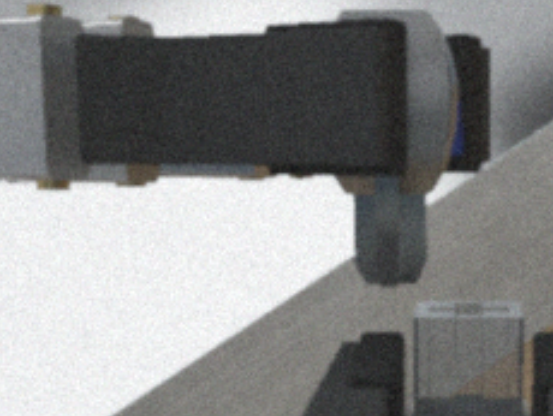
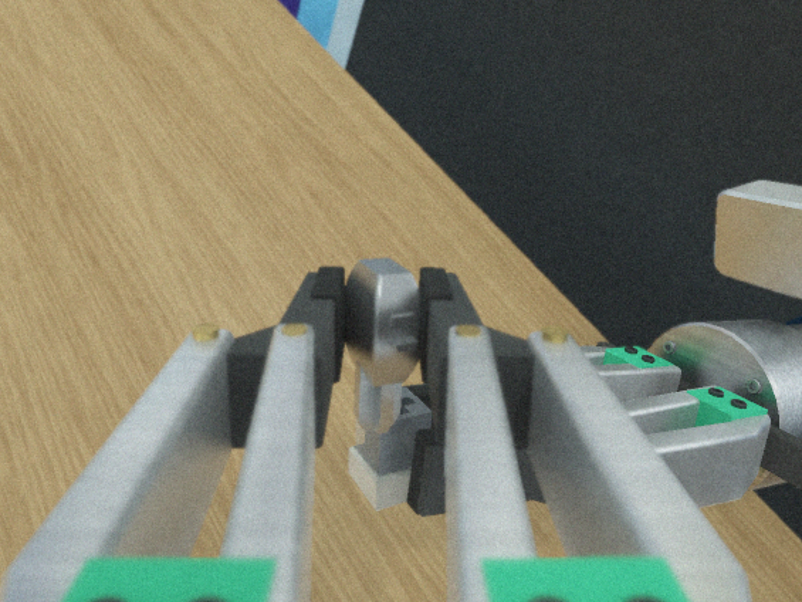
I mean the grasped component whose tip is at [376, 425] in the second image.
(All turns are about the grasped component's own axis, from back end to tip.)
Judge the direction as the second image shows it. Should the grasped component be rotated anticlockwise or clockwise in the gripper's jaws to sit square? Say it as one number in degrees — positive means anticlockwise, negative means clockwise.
-24

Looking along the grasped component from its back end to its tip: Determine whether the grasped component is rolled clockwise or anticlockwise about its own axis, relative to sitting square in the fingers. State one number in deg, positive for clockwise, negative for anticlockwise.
-24
